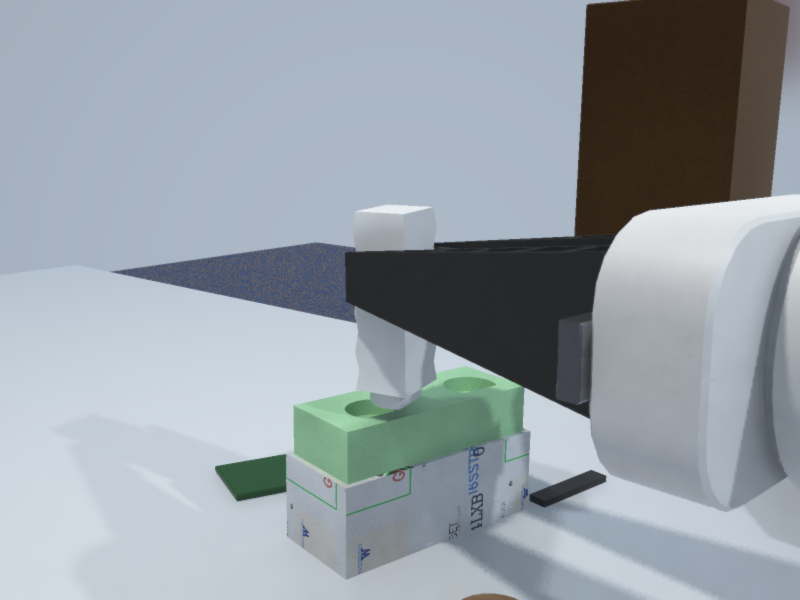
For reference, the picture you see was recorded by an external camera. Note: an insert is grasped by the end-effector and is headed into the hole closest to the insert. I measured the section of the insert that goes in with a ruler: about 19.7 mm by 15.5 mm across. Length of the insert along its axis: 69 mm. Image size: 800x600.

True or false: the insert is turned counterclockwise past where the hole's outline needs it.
True

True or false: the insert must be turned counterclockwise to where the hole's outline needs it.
False

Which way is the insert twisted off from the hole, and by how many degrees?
Counterclockwise, 23°

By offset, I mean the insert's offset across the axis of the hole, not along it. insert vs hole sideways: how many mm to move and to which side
8.6 mm, left

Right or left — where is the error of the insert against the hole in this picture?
Right

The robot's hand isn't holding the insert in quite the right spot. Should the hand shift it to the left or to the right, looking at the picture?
It should shift it to the left.

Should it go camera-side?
No.
